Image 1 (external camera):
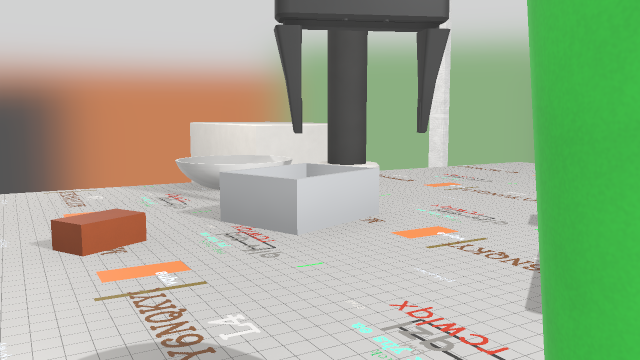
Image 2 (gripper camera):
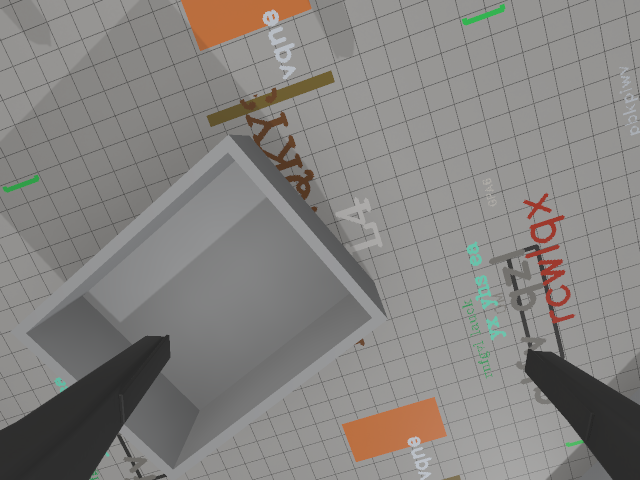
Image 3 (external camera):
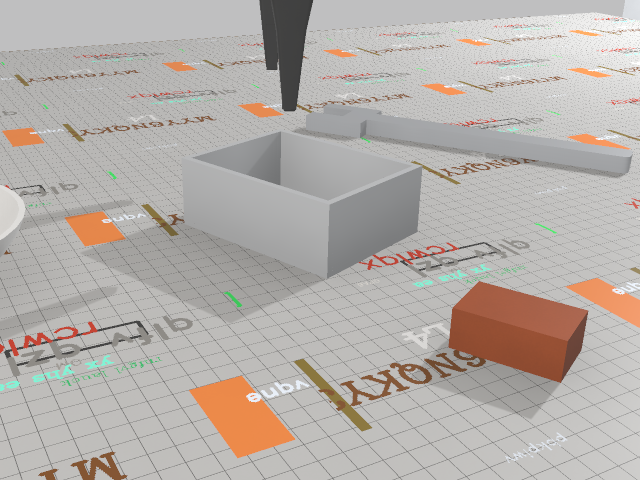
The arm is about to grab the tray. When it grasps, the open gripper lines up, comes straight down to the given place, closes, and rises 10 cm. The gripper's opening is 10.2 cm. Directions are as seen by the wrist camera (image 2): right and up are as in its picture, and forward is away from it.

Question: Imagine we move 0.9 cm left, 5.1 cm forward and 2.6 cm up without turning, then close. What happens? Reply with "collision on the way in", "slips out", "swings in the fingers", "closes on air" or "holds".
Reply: holds

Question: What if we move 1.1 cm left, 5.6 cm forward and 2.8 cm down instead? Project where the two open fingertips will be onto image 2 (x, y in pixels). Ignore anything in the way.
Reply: (190, 379) and (434, 388)

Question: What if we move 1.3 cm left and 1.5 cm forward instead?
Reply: (146, 334) and (463, 347)
